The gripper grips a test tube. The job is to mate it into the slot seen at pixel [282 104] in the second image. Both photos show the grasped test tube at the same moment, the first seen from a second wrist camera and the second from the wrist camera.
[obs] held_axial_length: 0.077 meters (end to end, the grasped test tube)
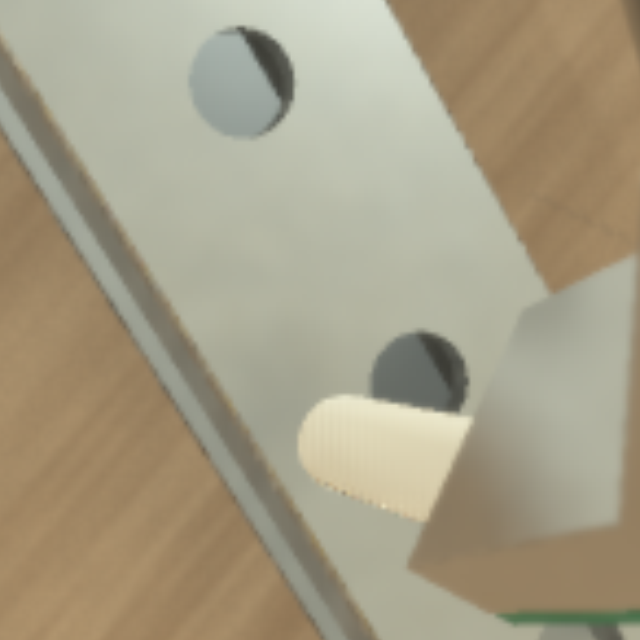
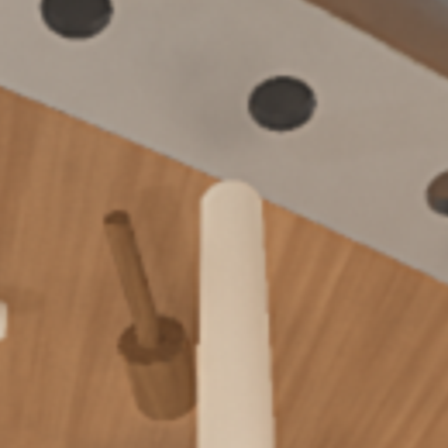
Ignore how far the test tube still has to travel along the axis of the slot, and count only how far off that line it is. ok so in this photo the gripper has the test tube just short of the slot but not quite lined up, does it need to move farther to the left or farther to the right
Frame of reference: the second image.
farther to the right
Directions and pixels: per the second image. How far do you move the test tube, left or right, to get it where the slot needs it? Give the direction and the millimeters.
7.9 mm right
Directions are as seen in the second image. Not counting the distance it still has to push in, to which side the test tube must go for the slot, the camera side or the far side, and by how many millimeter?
To the camera side, 7.9 mm.
